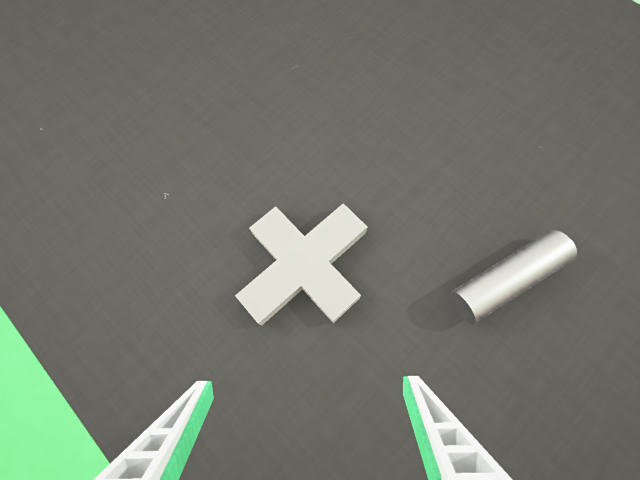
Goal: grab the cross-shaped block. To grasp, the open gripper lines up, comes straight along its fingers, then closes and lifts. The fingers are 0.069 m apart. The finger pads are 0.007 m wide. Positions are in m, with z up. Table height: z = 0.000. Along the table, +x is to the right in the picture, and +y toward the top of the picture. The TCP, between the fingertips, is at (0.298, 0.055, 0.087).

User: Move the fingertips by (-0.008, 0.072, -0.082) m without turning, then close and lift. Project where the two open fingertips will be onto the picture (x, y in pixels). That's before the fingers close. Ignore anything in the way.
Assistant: (250, 261) and (358, 257)

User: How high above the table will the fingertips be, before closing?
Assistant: 0.005 m

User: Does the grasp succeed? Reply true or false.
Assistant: true

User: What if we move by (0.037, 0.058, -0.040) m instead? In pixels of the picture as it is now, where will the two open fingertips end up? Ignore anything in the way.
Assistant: (318, 263) and (454, 259)

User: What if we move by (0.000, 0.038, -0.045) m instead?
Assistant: (247, 305) and (381, 301)

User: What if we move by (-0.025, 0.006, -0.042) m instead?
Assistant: (188, 372) and (332, 368)

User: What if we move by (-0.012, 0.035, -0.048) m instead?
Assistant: (223, 312) and (357, 308)

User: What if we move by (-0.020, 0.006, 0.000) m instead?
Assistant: (161, 373) and (347, 368)

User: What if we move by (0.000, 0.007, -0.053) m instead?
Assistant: (246, 369) and (383, 366)

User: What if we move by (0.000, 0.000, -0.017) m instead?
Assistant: (225, 387) and (395, 383)
